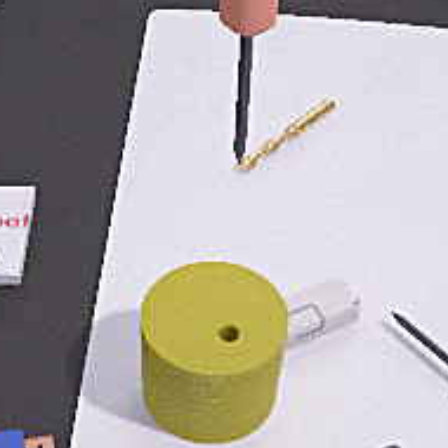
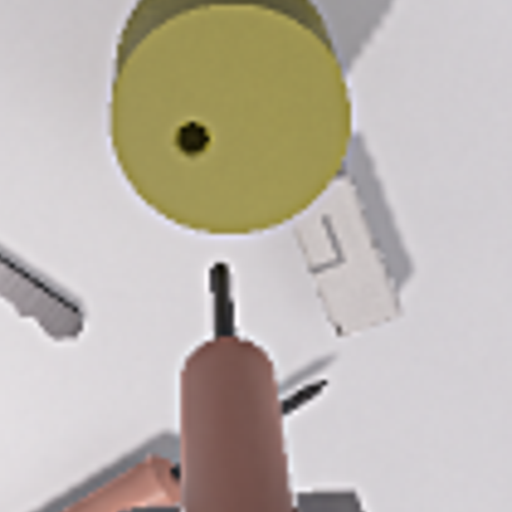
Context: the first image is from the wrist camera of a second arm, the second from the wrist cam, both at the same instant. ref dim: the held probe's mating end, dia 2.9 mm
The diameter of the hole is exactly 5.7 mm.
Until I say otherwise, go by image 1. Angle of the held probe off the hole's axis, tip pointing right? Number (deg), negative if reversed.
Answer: 0
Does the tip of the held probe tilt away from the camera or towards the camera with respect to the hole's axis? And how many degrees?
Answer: 0°
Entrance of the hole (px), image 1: [228, 332]
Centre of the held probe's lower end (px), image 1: [238, 164]
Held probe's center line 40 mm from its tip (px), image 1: [248, 17]
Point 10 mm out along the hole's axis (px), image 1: [231, 309]
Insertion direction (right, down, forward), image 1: [0.04, 0.67, 0.74]
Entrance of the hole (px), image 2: [192, 139]
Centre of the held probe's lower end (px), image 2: [219, 261]
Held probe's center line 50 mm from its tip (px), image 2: [230, 419]
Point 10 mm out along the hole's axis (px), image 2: [193, 157]
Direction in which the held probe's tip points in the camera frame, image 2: [-0.07, -0.26, 0.96]
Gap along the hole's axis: 58.9 mm
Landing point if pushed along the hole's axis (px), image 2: [209, 137]
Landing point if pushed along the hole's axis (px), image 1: [226, 324]
